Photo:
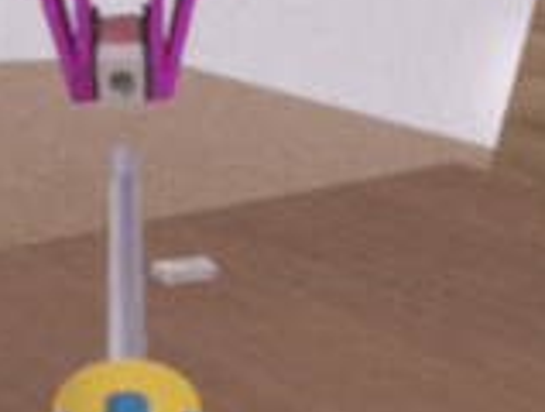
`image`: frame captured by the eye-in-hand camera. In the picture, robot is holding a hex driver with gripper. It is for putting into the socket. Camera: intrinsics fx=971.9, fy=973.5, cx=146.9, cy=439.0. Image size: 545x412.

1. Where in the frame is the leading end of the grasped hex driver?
[124, 156]
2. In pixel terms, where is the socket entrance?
[121, 84]
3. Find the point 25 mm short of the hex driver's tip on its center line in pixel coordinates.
[125, 237]
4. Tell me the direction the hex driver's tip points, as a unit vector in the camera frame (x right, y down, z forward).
[-0.02, -0.73, 0.68]
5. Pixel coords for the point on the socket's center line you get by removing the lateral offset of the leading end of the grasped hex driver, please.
[121, 150]
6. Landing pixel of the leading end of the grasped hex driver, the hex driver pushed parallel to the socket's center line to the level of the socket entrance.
[124, 90]
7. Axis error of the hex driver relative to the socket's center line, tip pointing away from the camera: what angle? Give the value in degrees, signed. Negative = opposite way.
-2
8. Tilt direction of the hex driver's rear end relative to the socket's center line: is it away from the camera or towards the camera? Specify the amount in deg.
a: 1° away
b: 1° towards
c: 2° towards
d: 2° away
d
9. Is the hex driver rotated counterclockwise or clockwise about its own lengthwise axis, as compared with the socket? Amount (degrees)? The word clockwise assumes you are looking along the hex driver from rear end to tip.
Unclear from this view: somewhere between 19° clockwise and 12° counterclockwise. I'd look again from closer, or from another side.
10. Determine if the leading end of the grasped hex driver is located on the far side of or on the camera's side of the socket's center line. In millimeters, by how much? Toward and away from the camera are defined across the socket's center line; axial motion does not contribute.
1 mm to the far side
